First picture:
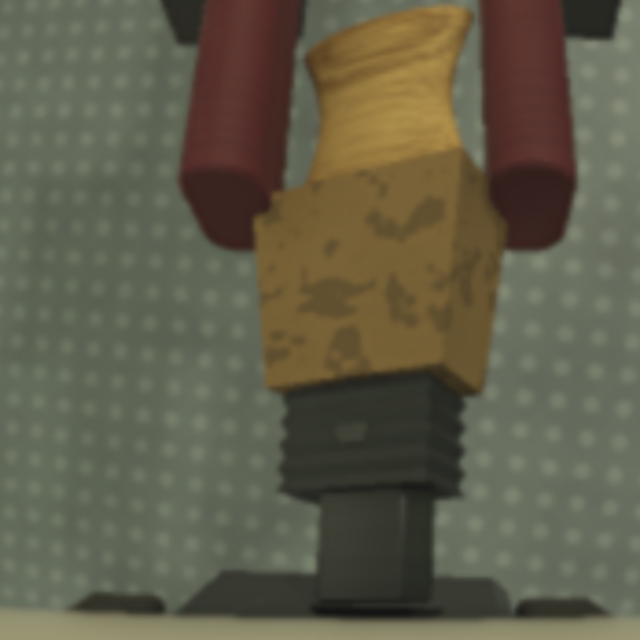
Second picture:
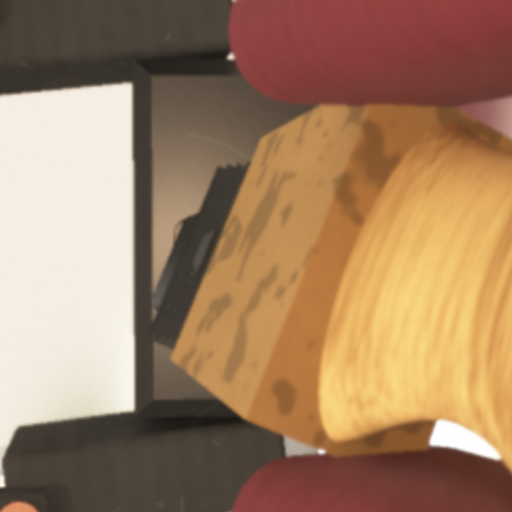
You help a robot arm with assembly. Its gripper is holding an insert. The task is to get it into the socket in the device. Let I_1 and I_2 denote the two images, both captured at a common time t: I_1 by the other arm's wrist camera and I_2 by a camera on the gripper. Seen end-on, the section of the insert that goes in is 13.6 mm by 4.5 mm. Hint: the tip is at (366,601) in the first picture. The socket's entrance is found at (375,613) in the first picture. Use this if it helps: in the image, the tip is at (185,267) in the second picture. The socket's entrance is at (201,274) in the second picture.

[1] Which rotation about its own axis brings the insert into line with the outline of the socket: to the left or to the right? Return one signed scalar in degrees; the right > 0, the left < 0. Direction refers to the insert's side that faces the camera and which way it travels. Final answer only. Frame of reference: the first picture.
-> 24
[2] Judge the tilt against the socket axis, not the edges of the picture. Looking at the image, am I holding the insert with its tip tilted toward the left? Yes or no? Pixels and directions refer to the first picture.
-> Yes
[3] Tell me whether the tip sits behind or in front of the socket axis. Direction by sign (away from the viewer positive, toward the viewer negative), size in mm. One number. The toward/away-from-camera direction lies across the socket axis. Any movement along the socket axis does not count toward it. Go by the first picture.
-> -1.7
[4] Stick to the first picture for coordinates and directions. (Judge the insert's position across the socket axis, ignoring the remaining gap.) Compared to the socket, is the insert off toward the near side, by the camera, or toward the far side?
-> Toward the near side, 1.7 mm.
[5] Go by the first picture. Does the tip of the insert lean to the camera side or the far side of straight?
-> It leans to the camera side, by 19°.
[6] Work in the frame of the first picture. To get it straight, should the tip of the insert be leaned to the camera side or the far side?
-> Lean it 19° to the far side.
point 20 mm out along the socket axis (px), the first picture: (376,427)
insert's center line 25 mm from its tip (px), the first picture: (374,375)
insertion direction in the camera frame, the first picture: [0.00, 1.00, 0.08]
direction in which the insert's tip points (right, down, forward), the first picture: [-0.05, 0.97, -0.25]
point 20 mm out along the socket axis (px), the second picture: (204,279)
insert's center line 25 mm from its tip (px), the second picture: (278,272)
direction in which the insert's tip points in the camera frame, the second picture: [-0.41, -0.01, 0.91]
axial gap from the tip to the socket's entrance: 1.8 mm
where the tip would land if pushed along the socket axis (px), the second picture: (184,267)
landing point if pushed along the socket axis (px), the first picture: (365,617)
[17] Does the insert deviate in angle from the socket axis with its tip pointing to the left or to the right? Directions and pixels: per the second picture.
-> left
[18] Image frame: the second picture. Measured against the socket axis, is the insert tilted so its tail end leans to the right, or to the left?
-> right
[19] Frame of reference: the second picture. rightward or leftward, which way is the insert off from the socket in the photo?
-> leftward
